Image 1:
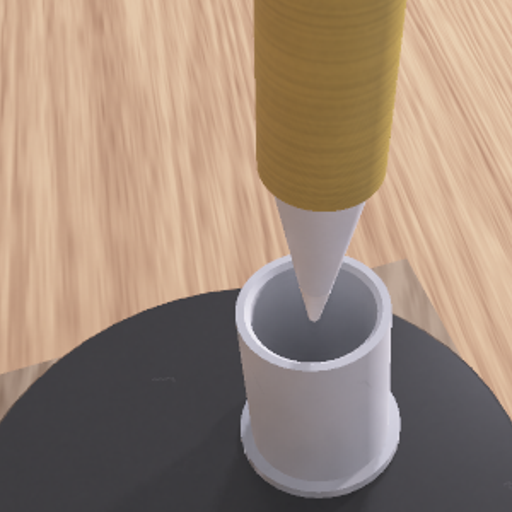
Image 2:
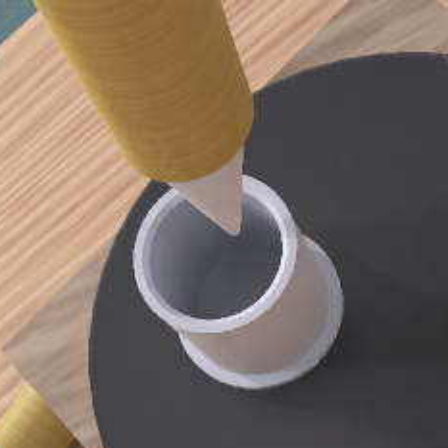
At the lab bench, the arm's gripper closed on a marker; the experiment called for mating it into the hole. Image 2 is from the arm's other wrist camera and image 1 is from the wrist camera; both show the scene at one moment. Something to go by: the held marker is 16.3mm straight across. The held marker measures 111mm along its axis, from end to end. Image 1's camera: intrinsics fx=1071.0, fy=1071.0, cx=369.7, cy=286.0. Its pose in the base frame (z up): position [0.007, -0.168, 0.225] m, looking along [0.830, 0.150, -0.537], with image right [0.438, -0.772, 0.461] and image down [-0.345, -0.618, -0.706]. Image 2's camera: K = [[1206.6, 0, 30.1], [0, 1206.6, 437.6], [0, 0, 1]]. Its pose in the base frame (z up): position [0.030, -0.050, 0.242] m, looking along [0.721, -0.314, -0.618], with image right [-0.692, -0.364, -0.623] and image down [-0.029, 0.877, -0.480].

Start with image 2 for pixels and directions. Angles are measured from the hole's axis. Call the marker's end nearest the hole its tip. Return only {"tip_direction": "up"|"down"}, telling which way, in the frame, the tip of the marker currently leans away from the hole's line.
{"tip_direction": "down"}

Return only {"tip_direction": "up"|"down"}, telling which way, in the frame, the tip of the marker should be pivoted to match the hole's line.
{"tip_direction": "up"}

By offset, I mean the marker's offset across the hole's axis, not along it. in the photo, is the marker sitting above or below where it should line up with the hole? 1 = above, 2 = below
1

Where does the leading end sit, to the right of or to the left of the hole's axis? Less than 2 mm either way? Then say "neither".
right

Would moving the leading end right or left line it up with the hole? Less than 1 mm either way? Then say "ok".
left
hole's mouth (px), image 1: (313, 308)
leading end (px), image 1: (314, 316)
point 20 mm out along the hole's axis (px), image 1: (307, 216)
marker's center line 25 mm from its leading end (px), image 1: (319, 206)
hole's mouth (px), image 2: (213, 251)
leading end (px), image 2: (234, 230)
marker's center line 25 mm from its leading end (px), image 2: (198, 150)
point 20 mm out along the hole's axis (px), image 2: (176, 207)
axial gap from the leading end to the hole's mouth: 3.1 mm
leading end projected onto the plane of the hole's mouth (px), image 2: (239, 236)
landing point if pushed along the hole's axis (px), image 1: (315, 329)

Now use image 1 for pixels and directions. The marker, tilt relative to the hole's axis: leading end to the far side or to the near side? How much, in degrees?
4° to the far side

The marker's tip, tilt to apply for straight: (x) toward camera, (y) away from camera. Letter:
x

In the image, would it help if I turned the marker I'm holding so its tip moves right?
Yes

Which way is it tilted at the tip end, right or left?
left
